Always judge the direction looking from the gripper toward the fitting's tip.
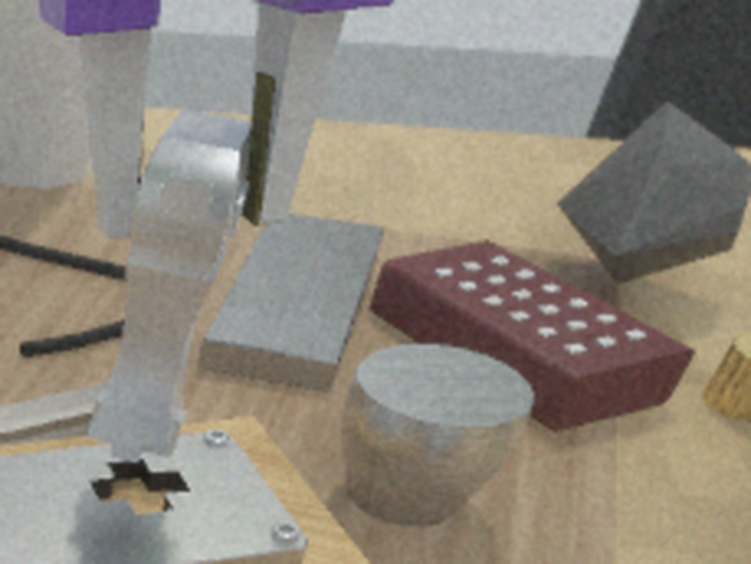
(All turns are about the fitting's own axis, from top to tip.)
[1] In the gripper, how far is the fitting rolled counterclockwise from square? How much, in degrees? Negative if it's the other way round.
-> -23

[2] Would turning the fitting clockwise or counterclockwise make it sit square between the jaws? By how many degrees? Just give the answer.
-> Counterclockwise, 23°
